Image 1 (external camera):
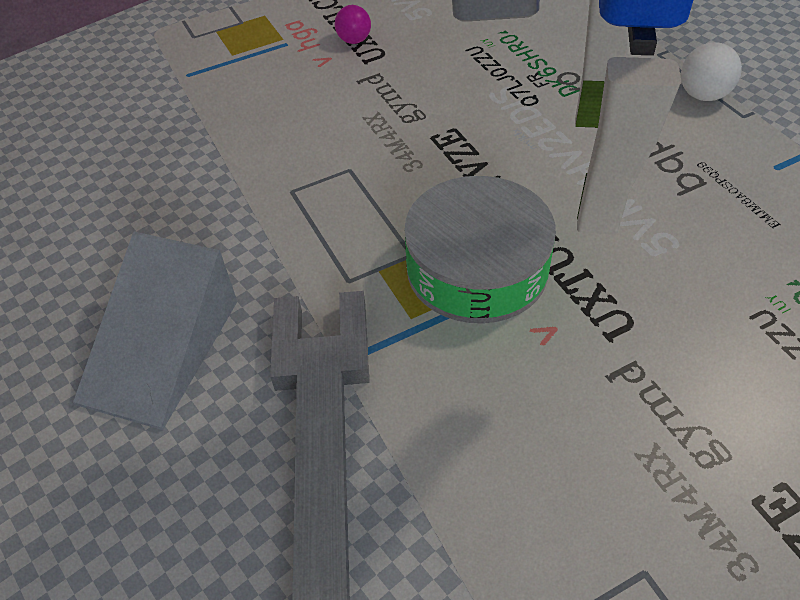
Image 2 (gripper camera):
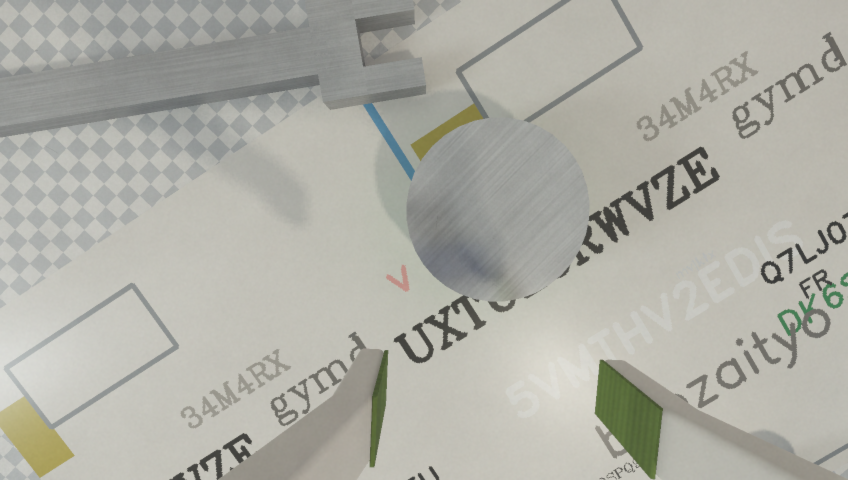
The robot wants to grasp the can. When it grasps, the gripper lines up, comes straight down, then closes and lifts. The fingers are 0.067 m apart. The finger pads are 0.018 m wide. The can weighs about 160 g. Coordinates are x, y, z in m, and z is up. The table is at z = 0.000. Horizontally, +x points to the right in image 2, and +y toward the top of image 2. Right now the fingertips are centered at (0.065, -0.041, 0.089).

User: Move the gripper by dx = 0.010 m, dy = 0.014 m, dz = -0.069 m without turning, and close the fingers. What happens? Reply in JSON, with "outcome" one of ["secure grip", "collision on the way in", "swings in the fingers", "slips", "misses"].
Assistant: {"outcome": "slips"}

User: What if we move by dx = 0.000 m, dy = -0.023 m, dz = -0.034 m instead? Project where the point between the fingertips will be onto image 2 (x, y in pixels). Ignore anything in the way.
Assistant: (475, 394)

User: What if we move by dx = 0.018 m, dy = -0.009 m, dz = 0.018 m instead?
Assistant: (571, 446)

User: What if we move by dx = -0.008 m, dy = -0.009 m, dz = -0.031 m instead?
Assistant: (457, 366)
